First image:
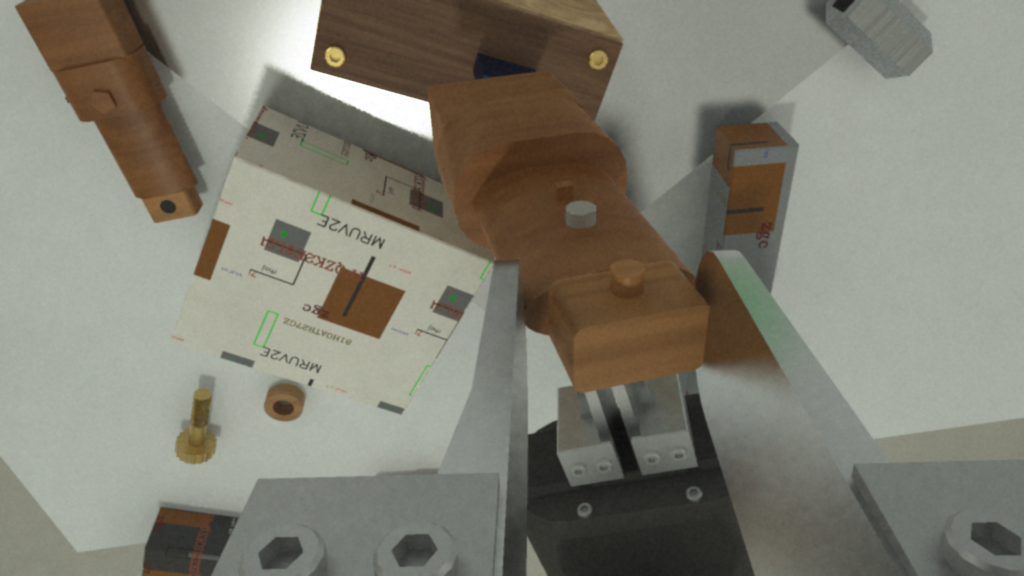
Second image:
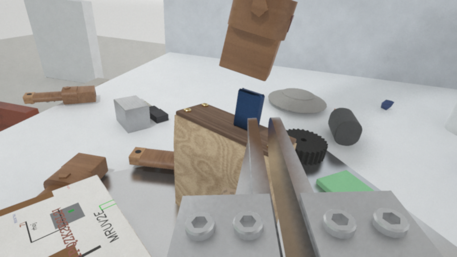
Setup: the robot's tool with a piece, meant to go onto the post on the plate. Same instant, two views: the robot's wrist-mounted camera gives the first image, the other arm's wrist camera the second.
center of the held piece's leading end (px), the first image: (492,114)
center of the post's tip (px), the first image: (513,94)
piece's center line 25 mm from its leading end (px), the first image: (520,158)
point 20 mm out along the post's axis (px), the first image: (523,121)
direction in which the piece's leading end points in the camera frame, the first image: [-0.24, -0.54, 0.81]
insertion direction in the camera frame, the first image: [-0.10, -0.51, 0.86]
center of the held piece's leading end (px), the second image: (244,70)
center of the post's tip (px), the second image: (251,91)
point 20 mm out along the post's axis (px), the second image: (257,56)
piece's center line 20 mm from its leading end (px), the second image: (255,34)
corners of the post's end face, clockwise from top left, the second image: (238,88), (243,87), (264,94), (261,95)
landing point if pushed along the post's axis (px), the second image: (241,89)
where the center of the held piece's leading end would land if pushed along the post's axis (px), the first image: (488,99)

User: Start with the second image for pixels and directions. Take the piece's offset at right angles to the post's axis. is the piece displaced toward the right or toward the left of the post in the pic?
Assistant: toward the left

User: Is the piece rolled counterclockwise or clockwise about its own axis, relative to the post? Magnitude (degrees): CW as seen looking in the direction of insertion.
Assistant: counterclockwise, 21 degrees

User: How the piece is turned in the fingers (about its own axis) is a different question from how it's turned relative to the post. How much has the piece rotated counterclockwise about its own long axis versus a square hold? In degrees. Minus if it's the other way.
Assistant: -1

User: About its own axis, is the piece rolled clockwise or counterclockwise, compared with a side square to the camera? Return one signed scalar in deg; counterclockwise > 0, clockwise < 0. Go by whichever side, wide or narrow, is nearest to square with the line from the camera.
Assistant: -9

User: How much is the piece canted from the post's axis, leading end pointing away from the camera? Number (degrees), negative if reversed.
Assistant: 5

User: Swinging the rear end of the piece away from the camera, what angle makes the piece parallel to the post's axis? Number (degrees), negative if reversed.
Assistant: 5
